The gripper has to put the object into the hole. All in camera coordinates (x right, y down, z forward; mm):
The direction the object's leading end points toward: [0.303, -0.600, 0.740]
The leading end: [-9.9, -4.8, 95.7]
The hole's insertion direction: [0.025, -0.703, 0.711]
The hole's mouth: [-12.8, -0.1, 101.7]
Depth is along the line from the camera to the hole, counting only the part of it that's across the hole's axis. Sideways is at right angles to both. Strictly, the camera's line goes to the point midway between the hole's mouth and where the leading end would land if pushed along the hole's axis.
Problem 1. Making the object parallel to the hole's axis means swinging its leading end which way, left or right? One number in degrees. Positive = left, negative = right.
+17

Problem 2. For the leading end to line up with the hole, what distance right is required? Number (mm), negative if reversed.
-1.5

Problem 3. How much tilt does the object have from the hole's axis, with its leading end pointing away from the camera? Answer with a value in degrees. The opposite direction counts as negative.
+2

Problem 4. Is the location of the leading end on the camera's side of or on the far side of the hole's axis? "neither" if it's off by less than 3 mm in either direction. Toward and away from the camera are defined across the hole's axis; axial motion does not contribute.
Camera's side
